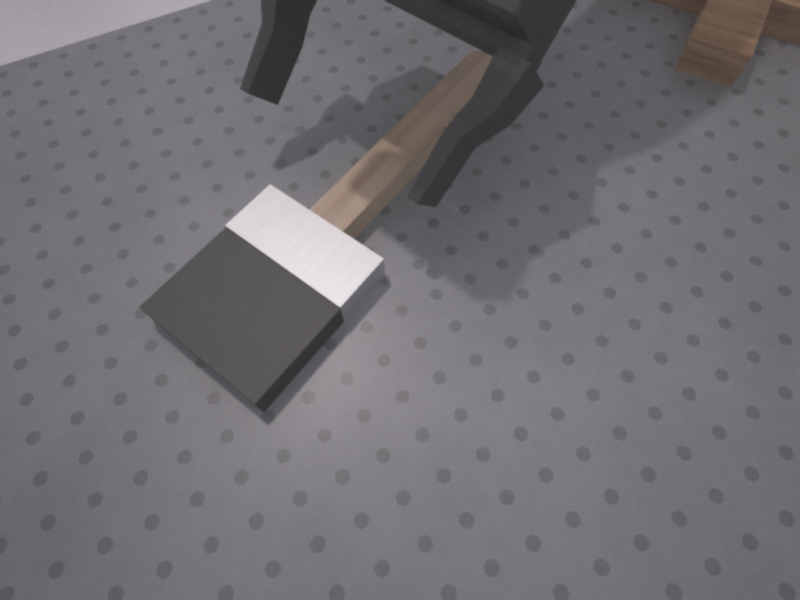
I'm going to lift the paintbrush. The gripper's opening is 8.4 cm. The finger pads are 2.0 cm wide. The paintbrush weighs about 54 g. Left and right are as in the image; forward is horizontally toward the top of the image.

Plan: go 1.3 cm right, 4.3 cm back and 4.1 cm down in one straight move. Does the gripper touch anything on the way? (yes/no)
yes
